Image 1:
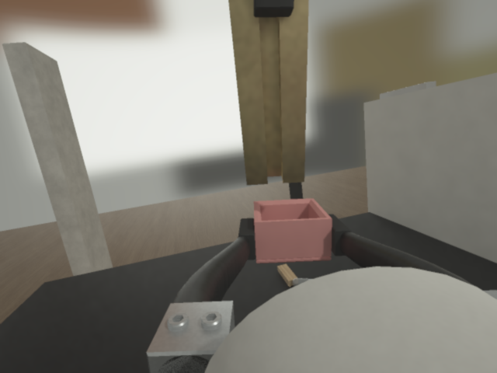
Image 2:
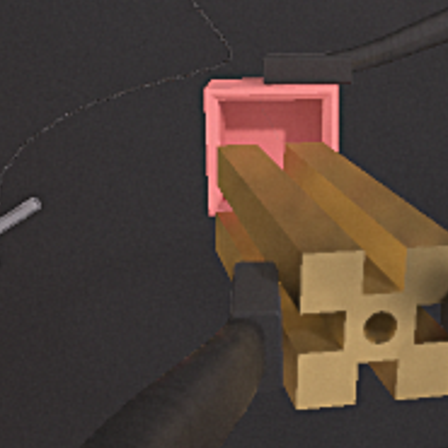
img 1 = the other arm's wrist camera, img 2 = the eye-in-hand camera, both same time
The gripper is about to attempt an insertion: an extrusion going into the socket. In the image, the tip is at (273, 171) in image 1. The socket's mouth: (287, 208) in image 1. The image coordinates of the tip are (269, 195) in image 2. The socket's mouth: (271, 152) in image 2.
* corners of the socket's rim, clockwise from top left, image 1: (259, 202), (308, 200), (322, 216), (261, 219)
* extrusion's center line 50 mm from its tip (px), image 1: (269, 76)
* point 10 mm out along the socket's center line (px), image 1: (287, 192)
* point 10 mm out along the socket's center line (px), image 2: (270, 159)
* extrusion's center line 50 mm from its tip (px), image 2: (324, 261)
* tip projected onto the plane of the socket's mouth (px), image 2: (271, 175)
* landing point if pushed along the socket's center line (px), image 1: (275, 209)

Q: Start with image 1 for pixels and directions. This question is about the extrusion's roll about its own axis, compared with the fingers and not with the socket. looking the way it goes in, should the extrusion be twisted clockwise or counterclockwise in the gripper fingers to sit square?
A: counterclockwise

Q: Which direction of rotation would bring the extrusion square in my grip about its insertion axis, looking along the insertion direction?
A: Counterclockwise

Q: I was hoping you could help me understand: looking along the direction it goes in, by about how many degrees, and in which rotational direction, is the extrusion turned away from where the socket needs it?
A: 2° clockwise

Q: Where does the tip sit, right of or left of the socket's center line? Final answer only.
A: left

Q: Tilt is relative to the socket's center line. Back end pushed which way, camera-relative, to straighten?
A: Away from the camera.

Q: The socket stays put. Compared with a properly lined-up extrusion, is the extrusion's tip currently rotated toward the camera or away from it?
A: The tip is rotated 16° away from the camera.
